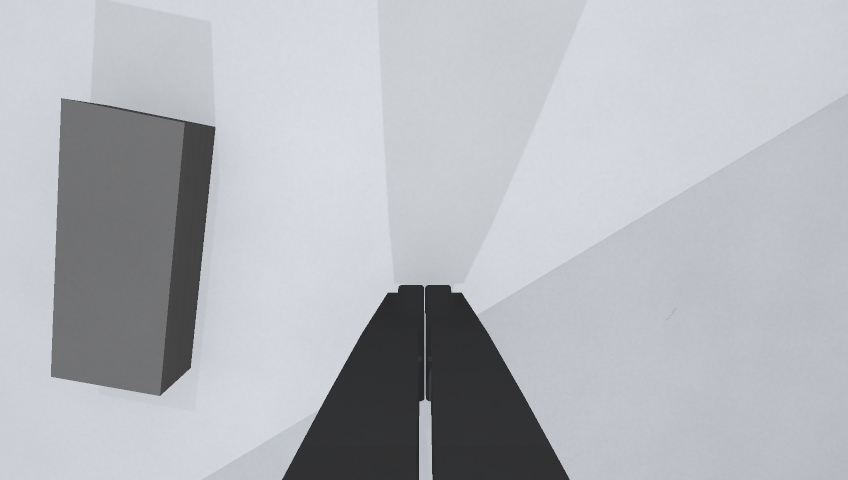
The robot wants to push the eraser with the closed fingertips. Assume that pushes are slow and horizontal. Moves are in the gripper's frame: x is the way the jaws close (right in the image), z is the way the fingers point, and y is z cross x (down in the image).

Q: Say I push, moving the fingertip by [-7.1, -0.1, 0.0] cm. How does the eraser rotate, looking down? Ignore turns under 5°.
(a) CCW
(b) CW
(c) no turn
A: b
